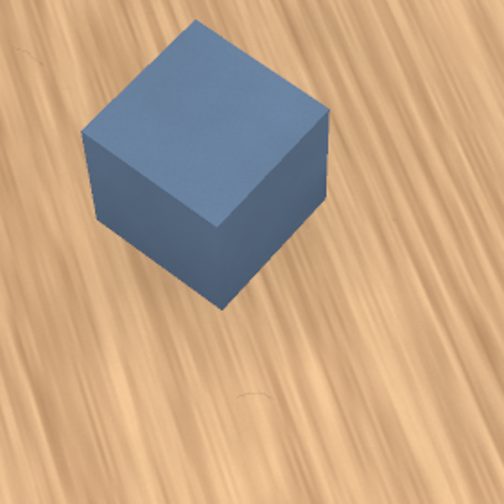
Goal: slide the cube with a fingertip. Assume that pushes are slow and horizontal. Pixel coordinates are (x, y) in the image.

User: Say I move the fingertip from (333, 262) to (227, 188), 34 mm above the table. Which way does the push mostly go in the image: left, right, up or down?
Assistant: left

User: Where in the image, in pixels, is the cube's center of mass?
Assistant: (208, 166)

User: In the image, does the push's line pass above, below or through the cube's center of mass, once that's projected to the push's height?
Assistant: Below it

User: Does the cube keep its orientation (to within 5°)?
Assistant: No
